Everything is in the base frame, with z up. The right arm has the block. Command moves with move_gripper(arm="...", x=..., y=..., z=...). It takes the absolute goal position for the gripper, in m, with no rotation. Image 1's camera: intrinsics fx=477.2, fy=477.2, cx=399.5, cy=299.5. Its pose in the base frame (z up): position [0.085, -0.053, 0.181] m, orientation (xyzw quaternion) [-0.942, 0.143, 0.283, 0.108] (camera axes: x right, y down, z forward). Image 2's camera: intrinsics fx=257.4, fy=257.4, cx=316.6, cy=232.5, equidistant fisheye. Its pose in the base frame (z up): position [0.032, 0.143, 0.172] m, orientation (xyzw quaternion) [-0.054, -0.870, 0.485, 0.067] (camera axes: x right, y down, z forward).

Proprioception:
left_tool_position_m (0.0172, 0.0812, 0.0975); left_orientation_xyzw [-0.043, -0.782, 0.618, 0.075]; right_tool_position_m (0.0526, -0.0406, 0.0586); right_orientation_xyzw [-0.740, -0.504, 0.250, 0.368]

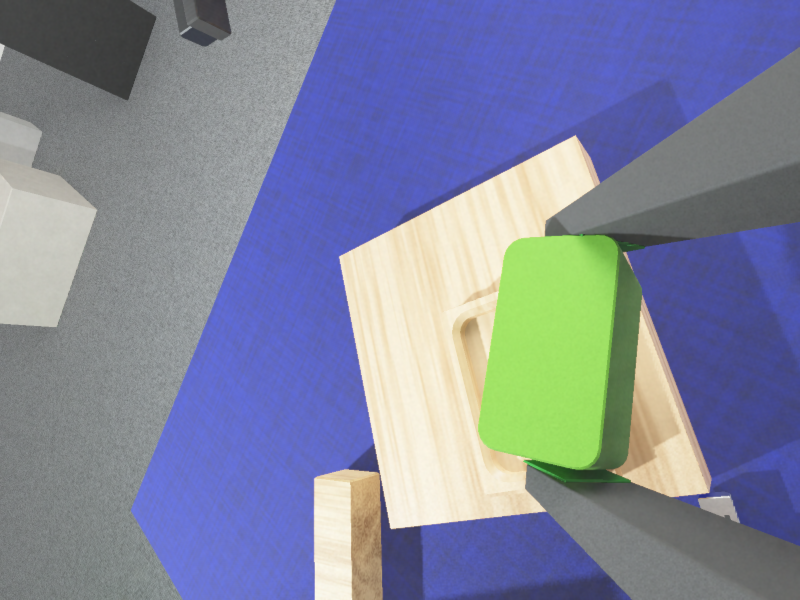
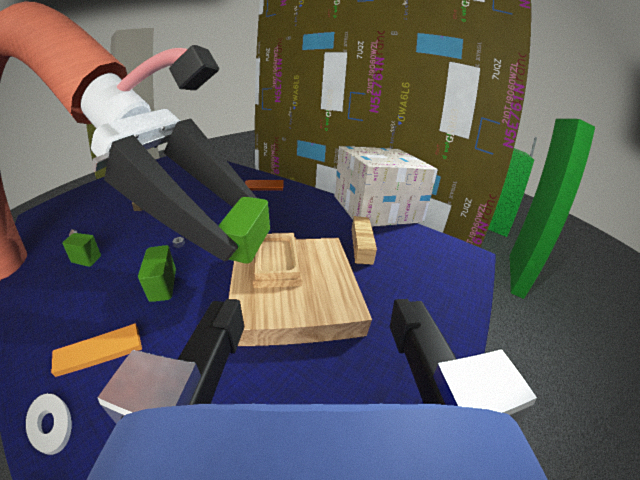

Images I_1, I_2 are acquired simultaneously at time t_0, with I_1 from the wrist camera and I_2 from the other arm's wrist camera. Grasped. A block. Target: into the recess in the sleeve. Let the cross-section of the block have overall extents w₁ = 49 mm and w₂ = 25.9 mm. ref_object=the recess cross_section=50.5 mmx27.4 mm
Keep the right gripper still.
move_gripper(arm="right", x=0.0526, y=-0.0406, z=0.0586)
